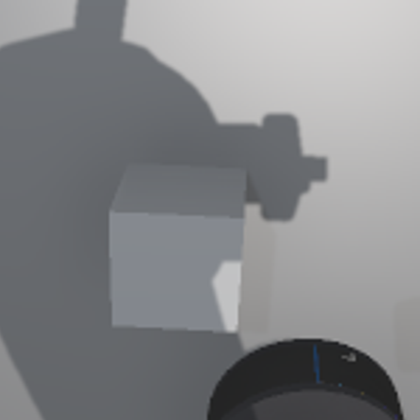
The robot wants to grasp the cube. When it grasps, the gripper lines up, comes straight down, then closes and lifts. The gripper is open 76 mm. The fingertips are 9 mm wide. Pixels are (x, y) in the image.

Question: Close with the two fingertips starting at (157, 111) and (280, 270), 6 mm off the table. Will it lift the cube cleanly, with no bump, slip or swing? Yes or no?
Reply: No
